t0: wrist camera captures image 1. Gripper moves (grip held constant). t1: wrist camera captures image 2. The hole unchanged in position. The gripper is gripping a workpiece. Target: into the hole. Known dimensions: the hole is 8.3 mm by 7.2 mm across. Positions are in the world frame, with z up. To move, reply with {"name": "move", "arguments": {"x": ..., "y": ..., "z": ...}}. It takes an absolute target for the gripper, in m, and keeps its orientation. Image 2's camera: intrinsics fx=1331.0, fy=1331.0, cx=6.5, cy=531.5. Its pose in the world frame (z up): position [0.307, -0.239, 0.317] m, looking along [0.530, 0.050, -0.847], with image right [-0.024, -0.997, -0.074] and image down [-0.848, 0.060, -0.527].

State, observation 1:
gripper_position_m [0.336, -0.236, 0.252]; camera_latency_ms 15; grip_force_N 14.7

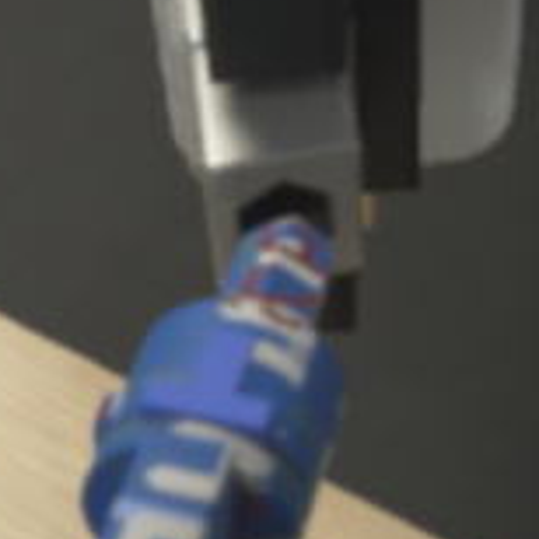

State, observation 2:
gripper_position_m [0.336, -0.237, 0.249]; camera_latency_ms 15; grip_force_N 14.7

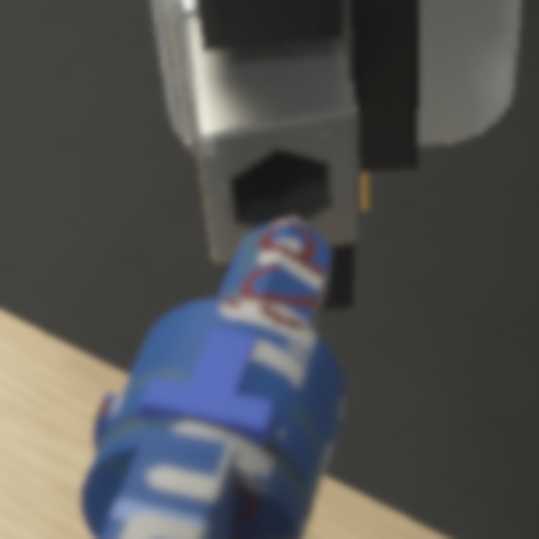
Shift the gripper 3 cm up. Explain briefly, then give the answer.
Now at [0.336, -0.237, 0.249]
Move by [0.000, 0.000, 0.030]
x: 0.336 + 0.000 = 0.336
y: -0.237 + 0.000 = -0.237
z: 0.249 + 0.030 = 0.279
Final answer: {"name": "move", "arguments": {"x": 0.336, "y": -0.237, "z": 0.279}}
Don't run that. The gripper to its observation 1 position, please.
{"name": "move", "arguments": {"x": 0.336, "y": -0.236, "z": 0.252}}
